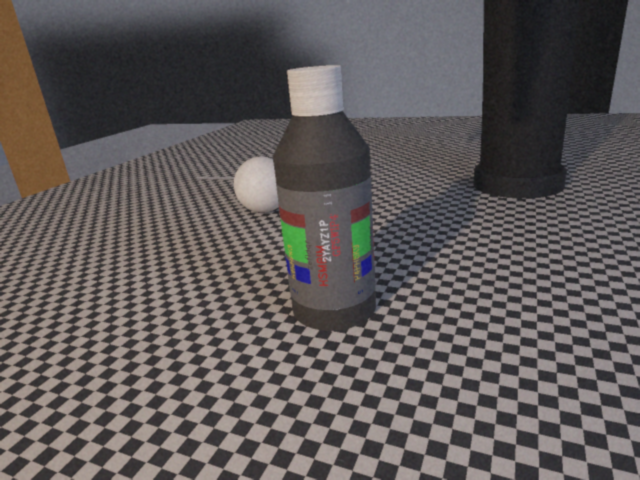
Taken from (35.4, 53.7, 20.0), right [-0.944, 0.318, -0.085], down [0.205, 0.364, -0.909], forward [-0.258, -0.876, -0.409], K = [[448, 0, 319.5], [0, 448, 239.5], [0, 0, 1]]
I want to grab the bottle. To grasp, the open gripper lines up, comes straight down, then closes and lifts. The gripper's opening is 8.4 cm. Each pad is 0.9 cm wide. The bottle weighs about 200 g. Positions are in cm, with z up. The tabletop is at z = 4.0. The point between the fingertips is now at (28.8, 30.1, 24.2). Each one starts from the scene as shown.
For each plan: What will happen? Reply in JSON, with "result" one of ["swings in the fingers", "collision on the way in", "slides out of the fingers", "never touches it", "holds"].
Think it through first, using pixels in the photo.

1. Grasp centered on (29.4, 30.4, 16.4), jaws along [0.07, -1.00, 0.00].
Open fingertips: (269, 110) and (324, 128)
Their height above the table: 12.4 cm
Way in: clear.
The fingers overlap it by 2.3 cm from their tips.
They meet a corner or a slope.
That's too steep for friction to hold.
Answer: {"result": "slides out of the fingers"}

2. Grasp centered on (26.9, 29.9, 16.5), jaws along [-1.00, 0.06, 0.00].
Open fingertips: (257, 118) and (404, 99)
Their height above the table: 12.5 cm
Way in: clear.
The fingers overlap it by 2.2 cm from their tips.
Width at the pads: 3.0 cm
Once gripped, the pads press on it head-on.
Weight: about 200 g
Center of mass: (326, 219), 0.1 cm horizontally from the middle of where it's gripped
The pads can hold that.
Answer: {"result": "holds"}

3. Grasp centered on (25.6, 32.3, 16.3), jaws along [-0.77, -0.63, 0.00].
Open fingertips: (332, 131) and (406, 101)
Their height above the table: 12.3 cm
Way in: clear.
Between the pads: nothing. They close 1.4 cm to the side of it.
Answer: {"result": "never touches it"}

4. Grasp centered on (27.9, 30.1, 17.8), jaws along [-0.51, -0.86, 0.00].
Open fingertips: (296, 95) and (331, 77)
Their height above the table: 13.8 cm
Way in: clear.
The fingers overlap it by 0.8 cm from their tips.
Width at the pads: 2.7 cm
Once gripped, the pads press on it head-on.
Weight: about 200 g
Center of mass: (326, 219), 0.1 cm horizontally from the middle of where it's gripped
The pads can hold that.
Answer: {"result": "holds"}

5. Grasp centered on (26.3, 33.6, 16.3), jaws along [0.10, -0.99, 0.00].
Open fingertips: (334, 110) and (427, 130)
Their height above the table: 12.3 cm
Way in: a finger hits the bottle at (334, 66).
Answer: {"result": "collision on the way in"}

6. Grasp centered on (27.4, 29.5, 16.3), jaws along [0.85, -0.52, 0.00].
Open fingertips: (252, 116) and (401, 108)
Their height above the table: 12.3 cm
Way in: clear.
The fingers overlap it by 2.4 cm from their tips.
Width at the pads: 2.8 cm
Once gripped, the pads press on it head-on.
Weight: about 200 g
Center of mass: (326, 219), 0.5 cm horizontally from the middle of where it's gripped
The pads can hold that.
Answer: {"result": "holds"}

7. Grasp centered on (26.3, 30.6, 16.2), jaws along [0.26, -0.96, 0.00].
Open fingertips: (308, 108) and (405, 121)
Their height above the table: 12.2 cm
Way in: clear.
The fingers overlap it by 2.5 cm from their tips.
They meet a corner or a slope.
That's too steep for friction to hold.
Answer: {"result": "slides out of the fingers"}

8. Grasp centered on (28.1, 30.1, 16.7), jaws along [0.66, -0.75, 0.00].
Open fingertips: (252, 108) and (387, 107)
Their height above the table: 12.7 cm
Way in: clear.
The fingers overlap it by 2.0 cm from their tips.
Width at the pads: 2.7 cm
Once gripped, the pads press on it head-on.
Weight: about 200 g
Center of mass: (326, 219), 0.4 cm horizontally from the middle of where it's gripped
The pads can hold that.
Answer: {"result": "holds"}
